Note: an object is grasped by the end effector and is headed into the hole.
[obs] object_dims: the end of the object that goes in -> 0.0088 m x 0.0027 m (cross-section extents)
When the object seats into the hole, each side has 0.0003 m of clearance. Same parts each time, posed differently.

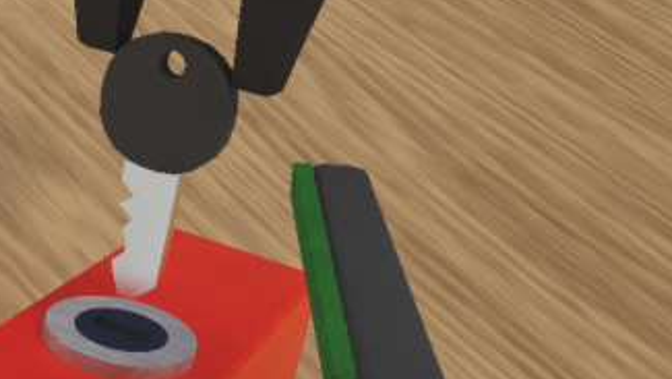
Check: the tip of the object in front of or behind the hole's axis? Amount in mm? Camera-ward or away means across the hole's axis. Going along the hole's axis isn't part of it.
0 mm
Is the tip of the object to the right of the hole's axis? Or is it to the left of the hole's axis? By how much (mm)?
0 mm
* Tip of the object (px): [128, 293]
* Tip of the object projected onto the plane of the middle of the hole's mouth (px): [121, 329]
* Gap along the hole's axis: 6 mm

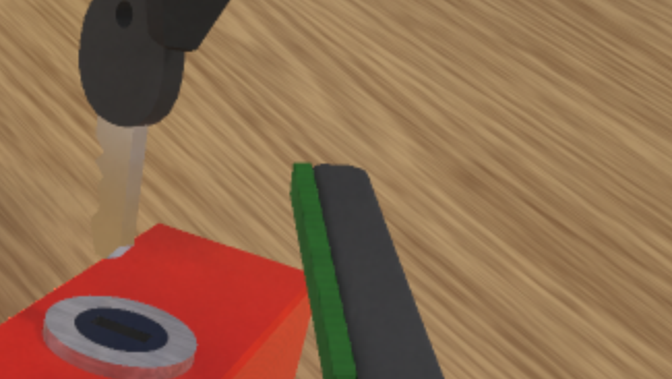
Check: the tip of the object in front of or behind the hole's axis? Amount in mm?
In front, 1 mm
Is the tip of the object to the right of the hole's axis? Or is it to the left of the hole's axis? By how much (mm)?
Left, 4 mm
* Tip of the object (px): [107, 255]
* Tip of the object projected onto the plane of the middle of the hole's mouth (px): [93, 326]
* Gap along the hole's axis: 12 mm

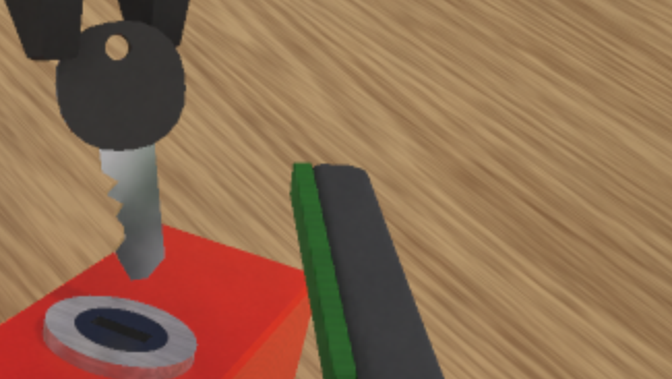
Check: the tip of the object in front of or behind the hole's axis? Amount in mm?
Behind, 7 mm
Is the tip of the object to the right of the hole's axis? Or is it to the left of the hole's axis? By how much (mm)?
Right, 1 mm
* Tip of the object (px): [137, 277]
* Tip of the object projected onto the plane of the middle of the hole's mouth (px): [130, 311]
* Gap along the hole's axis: 6 mm

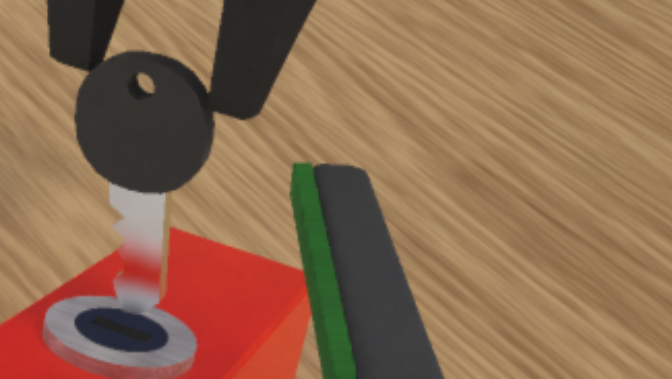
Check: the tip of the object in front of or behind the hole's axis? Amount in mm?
0 mm
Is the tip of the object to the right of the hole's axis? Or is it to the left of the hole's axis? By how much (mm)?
Right, 1 mm
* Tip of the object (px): [134, 309]
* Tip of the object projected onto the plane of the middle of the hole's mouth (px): [129, 332]
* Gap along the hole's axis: 4 mm

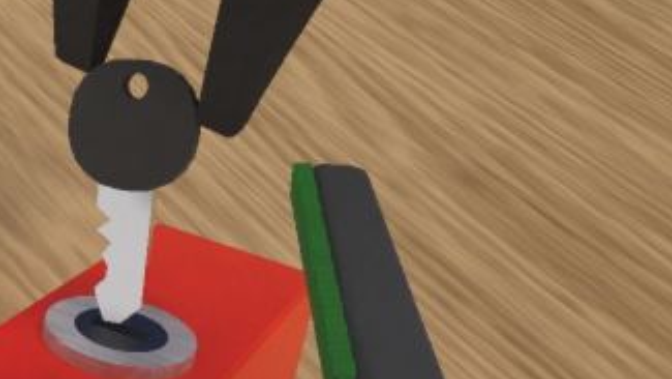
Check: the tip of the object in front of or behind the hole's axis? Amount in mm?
Behind, 2 mm
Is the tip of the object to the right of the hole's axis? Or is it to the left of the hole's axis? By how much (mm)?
Left, 1 mm
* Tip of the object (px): [114, 320]
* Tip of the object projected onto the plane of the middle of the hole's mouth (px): [113, 323]
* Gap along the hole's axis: 1 mm

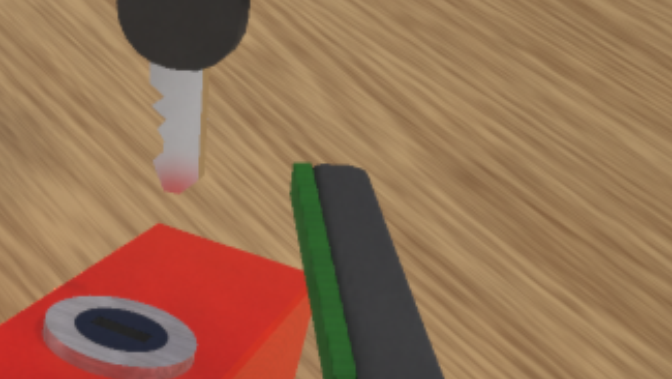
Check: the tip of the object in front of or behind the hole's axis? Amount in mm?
Behind, 11 mm
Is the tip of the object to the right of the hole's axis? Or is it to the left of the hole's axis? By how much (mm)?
Right, 4 mm
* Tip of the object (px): [174, 189]
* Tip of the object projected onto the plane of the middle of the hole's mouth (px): [150, 305]
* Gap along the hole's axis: 20 mm

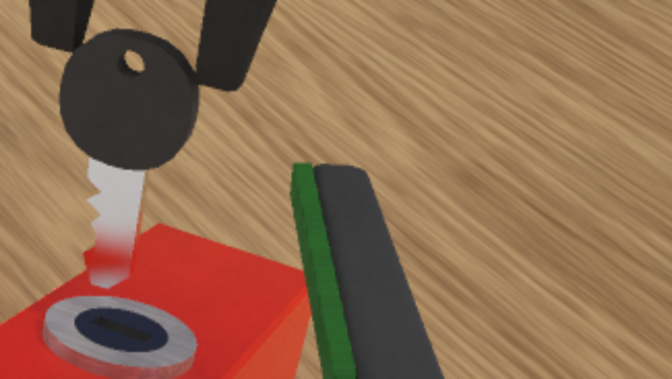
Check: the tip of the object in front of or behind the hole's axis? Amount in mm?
Behind, 3 mm
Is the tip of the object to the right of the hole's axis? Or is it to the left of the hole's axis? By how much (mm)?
Left, 4 mm
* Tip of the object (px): [102, 282]
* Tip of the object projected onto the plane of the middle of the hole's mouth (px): [95, 316]
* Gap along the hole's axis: 6 mm

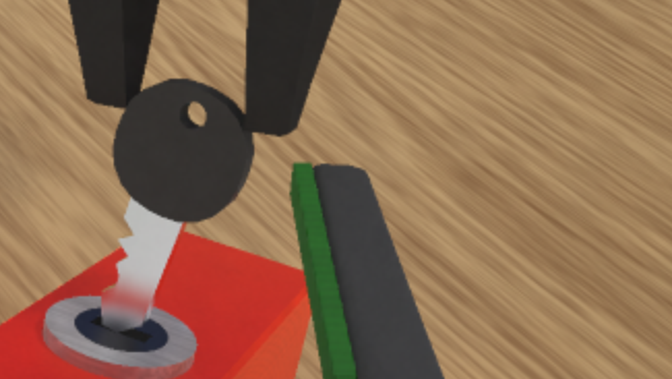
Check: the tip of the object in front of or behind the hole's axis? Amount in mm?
0 mm
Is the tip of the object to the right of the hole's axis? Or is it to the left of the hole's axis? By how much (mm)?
Left, 1 mm
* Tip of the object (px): [113, 325]
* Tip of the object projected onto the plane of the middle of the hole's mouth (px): [112, 327]
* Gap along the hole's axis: 0 mm
